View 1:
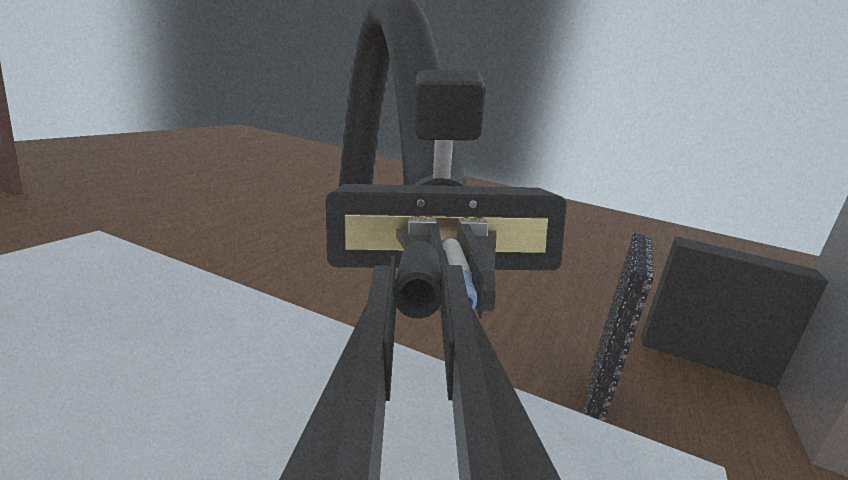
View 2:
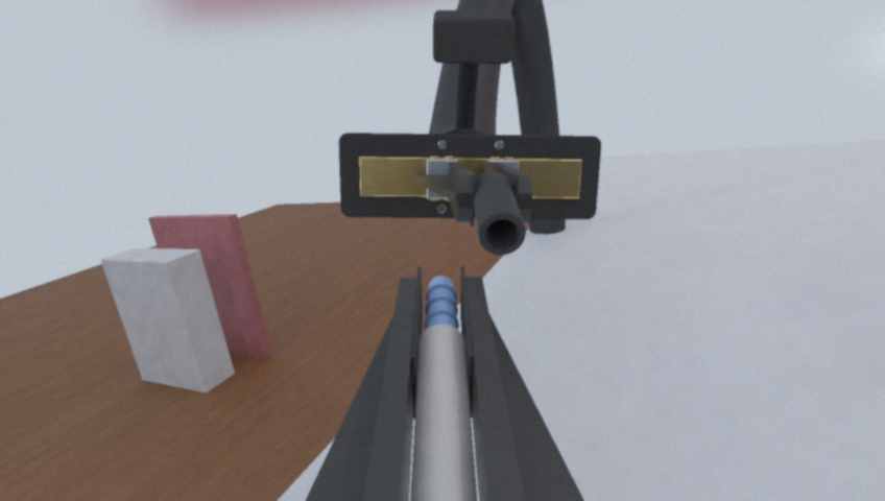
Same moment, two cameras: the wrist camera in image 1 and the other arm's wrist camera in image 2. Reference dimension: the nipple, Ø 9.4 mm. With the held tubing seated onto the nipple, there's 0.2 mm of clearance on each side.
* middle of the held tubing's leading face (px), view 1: (420, 259)
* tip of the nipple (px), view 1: (467, 302)
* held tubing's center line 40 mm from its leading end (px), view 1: (417, 294)
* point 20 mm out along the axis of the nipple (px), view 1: (473, 322)
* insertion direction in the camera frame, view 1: [-0.01, -0.21, 0.98]
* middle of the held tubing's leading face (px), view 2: (502, 234)
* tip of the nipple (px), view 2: (441, 286)
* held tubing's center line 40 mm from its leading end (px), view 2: (491, 190)
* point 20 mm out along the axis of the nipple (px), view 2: (440, 257)
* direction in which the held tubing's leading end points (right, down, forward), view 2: [-0.01, 0.44, -0.90]
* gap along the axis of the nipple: 0.9 mm
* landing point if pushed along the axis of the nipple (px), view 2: (502, 235)
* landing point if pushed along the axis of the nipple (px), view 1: (420, 258)
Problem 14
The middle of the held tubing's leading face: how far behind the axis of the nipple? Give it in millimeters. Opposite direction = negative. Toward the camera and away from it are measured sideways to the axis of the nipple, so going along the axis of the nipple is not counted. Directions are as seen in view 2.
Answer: -14.2
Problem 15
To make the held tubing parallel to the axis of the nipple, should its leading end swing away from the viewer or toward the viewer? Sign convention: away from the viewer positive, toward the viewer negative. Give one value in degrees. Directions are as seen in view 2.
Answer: 0.2
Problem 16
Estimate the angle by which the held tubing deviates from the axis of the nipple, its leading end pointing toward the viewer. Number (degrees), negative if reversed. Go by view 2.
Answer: 0.2
